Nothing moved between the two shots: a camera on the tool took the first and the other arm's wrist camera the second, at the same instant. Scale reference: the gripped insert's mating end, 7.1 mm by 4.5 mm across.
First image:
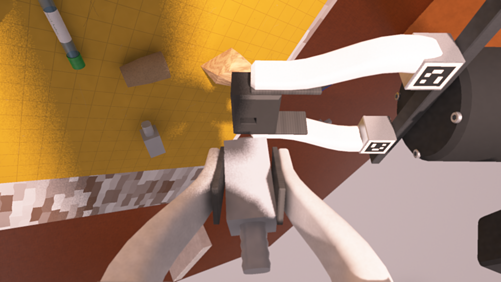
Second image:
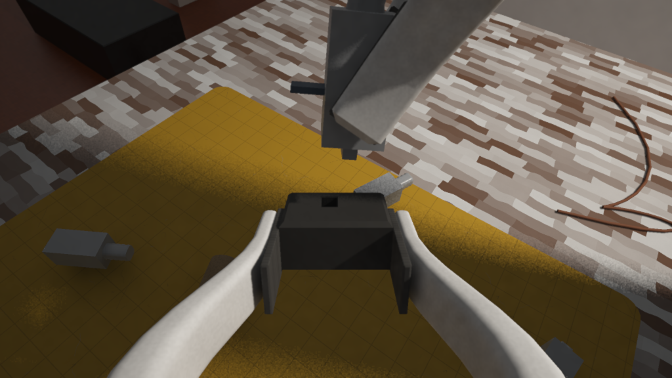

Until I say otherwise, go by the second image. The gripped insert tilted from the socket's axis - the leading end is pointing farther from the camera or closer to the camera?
Farther
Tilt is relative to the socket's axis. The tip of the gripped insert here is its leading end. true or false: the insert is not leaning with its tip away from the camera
false
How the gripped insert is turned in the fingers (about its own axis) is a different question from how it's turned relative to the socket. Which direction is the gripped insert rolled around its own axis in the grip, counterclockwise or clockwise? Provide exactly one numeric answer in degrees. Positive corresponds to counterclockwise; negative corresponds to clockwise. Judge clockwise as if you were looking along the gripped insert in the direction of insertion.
3
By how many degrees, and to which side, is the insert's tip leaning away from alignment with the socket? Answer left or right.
5 degrees, left
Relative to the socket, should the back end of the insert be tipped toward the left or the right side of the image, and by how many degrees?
Toward the left side, 5 degrees
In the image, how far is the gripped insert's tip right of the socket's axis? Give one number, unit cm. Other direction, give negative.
0.62
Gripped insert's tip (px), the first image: x=245, y=139
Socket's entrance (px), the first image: x=248, y=120
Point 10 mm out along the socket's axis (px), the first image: x=248, y=137
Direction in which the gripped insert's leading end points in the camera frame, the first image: [-0.08, -0.81, 0.58]
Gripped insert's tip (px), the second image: x=348, y=155
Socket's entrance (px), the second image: x=329, y=201
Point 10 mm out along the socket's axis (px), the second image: x=328, y=172
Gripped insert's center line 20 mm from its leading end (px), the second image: x=355, y=92
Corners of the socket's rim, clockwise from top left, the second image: x=321, y=196, x=336, y=196, x=336, y=206, x=320, y=206
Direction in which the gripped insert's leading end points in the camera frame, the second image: [-0.09, 0.88, 0.46]
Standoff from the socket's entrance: 1.52 cm
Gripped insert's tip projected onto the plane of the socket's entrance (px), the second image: x=347, y=199
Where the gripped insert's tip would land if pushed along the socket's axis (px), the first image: x=245, y=113
